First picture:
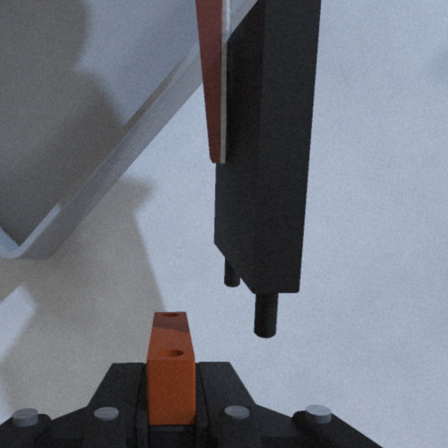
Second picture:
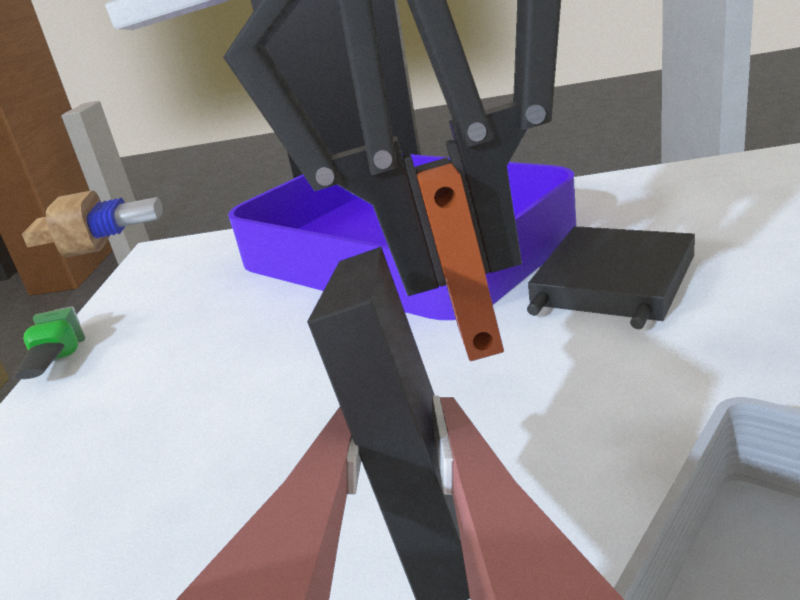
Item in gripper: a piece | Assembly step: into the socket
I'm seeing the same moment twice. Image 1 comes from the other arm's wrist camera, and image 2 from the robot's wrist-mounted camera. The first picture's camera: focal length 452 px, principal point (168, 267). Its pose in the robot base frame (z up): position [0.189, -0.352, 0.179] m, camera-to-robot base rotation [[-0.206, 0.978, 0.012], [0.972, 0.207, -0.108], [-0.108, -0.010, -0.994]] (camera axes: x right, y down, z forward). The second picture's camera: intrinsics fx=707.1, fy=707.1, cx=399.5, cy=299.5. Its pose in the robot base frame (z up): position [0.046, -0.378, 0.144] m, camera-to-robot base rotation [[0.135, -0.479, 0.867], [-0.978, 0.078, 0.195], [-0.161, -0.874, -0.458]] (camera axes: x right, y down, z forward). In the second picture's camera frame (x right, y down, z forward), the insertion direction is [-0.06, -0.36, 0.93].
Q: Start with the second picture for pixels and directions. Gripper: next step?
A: Swing the piece's tail end 9° away from the camera, pivoting on its tip. Roll it 3° clockwise, as seen from its tail end. Move the piece 20.8 mm right and 12.7 mm toward the camera. Then push it straight in.
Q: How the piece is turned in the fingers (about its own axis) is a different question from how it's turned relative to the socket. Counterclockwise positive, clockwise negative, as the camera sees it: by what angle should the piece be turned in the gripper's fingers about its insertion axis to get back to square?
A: -19°
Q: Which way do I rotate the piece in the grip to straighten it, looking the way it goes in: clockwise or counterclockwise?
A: clockwise
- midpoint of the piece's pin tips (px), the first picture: (245, 306)
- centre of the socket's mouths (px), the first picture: (170, 330)
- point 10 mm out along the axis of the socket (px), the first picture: (170, 291)
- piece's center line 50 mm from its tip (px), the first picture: (254, 117)
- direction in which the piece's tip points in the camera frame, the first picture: [0.00, 0.97, 0.25]
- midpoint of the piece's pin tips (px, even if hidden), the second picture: (398, 343)
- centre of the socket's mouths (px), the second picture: (464, 272)
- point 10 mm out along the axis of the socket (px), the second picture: (470, 285)
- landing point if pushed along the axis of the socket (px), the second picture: (397, 337)
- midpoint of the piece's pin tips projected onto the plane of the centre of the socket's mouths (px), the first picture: (245, 319)
